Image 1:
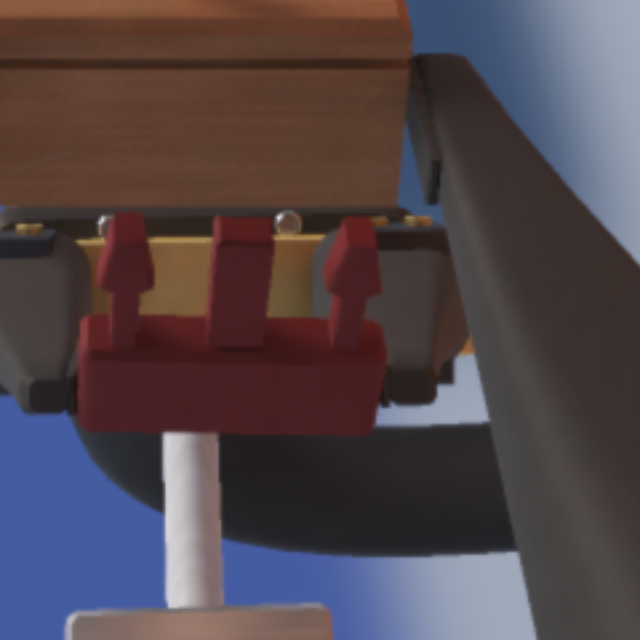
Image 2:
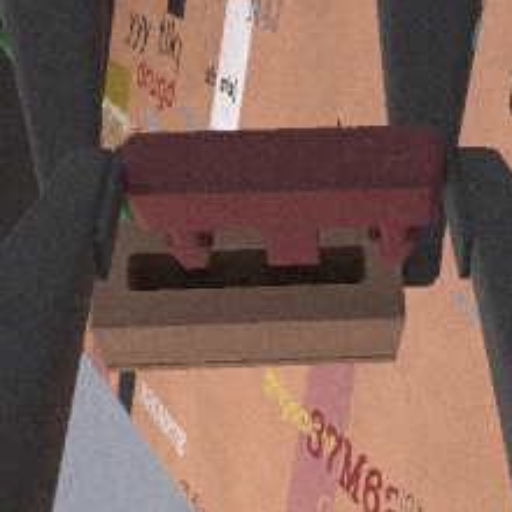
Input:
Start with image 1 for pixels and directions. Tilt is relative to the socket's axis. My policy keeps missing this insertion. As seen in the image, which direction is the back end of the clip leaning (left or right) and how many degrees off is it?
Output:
Left, 3 degrees
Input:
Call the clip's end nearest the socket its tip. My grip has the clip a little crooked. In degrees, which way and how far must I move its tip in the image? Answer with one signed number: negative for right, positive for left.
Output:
3°
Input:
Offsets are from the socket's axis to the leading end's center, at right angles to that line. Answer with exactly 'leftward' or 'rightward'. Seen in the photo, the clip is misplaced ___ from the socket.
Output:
rightward
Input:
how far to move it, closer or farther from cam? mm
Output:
closer, 1.6 mm
